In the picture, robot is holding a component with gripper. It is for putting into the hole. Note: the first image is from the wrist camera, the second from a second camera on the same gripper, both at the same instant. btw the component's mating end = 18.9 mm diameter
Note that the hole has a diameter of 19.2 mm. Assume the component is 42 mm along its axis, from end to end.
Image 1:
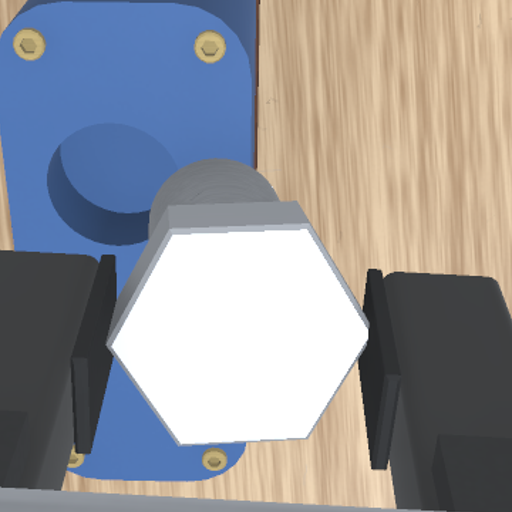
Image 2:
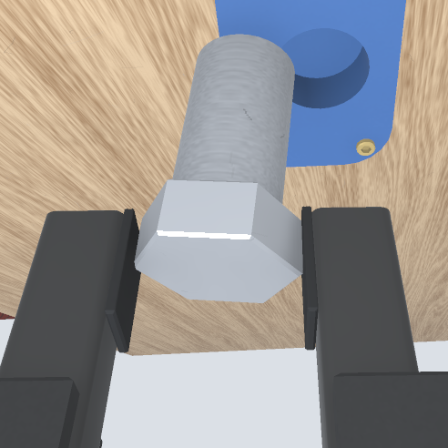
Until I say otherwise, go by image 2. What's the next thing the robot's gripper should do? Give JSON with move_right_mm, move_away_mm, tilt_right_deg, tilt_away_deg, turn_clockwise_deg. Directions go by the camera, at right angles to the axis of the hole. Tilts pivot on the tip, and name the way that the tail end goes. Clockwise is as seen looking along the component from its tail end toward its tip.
{"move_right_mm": 14.7, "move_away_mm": 3.6, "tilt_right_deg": 6, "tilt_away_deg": -11, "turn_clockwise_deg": 0}
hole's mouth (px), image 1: (114, 186)
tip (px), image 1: (216, 224)
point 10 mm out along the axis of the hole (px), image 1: (104, 218)
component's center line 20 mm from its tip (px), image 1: (226, 269)
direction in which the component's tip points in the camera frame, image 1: [-0.08, -0.33, 0.94]
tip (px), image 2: (245, 71)
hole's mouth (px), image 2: (321, 70)
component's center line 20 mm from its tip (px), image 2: (232, 156)
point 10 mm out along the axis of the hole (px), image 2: (324, 101)
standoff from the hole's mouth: 4.1 mm
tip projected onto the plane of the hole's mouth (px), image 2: (246, 58)
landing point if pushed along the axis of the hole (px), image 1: (217, 211)
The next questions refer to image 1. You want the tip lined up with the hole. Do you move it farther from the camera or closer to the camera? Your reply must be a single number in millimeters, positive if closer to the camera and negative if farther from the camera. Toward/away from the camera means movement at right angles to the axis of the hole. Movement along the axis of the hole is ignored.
0.4
